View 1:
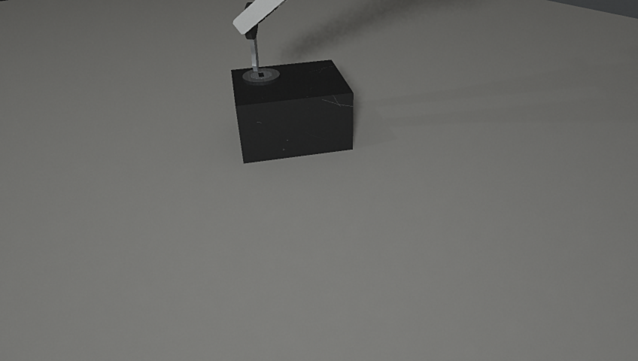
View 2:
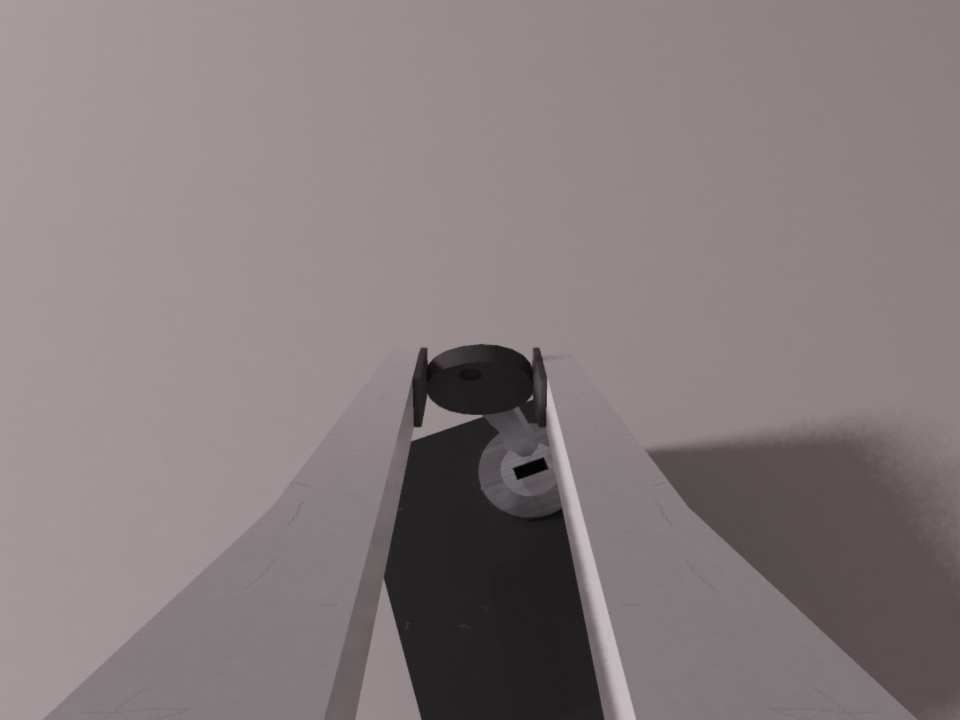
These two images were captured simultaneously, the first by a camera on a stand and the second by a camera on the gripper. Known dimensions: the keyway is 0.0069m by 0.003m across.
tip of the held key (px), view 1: (256,70)
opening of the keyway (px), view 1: (261,74)
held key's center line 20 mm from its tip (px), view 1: (252,38)
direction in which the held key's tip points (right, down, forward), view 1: [0.00, 0.70, 0.72]
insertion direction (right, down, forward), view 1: [0.04, 0.83, 0.55]
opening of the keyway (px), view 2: (530,468)
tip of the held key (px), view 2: (525,451)
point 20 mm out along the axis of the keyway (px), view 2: (524,418)
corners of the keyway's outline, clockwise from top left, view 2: (512,468), (543,457), (549,469), (517,480)
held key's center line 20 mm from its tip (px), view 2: (497,407)
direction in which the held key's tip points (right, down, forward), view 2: [0.31, 0.49, 0.81]
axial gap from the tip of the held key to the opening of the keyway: 3 mm
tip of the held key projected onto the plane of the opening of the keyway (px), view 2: (526,457)
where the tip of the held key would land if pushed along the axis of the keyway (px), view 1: (256,75)
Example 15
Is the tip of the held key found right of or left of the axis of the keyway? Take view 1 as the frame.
left
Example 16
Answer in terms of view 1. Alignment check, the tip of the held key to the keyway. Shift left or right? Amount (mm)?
3 mm right
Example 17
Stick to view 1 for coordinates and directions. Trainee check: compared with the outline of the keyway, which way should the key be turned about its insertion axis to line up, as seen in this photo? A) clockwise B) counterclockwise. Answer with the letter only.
B
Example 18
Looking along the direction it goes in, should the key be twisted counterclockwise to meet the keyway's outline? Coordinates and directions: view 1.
Yes.
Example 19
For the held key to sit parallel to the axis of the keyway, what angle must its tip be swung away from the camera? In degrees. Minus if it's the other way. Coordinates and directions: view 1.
-12
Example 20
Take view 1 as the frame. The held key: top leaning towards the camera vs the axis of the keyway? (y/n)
yes
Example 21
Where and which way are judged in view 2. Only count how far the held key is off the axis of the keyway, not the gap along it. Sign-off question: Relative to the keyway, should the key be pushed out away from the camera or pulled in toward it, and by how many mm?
In toward the camera, 3 mm
